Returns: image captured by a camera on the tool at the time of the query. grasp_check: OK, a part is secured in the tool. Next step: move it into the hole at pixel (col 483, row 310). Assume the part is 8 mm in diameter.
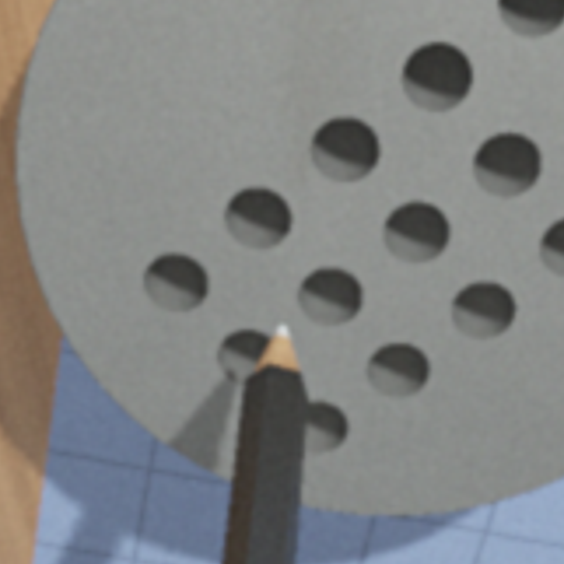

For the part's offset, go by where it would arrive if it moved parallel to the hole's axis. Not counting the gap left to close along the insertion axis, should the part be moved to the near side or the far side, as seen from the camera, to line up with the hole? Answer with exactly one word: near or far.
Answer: far

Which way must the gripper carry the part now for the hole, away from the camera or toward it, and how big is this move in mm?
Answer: Away from the camera, 4.4 mm.

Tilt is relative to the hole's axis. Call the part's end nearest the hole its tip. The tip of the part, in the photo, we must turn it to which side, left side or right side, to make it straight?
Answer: left

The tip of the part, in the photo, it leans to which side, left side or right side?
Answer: right

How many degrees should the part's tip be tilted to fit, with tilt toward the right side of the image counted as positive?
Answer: -2°

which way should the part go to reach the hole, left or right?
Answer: right

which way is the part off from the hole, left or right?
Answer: left

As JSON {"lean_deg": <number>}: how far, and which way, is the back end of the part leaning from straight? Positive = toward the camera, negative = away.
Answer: {"lean_deg": -9}

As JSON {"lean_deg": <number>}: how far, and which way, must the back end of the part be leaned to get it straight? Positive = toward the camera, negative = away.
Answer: {"lean_deg": 9}

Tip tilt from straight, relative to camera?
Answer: 9° toward the camera.
